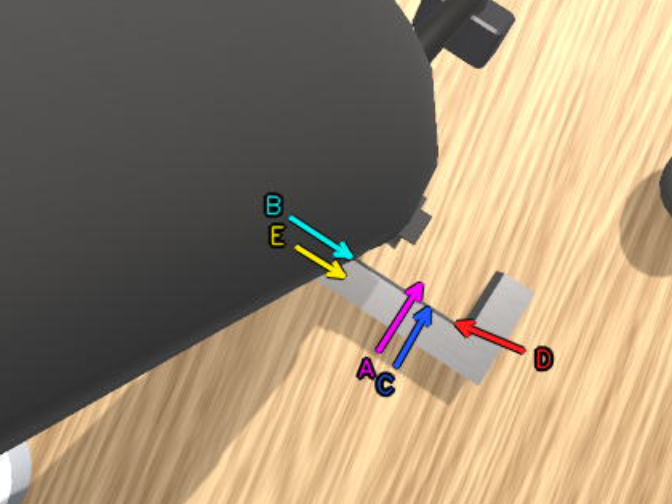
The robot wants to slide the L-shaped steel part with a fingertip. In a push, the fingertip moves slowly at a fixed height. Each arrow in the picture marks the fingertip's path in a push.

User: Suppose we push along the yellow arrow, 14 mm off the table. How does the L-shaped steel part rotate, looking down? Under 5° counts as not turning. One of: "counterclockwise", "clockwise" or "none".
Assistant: none
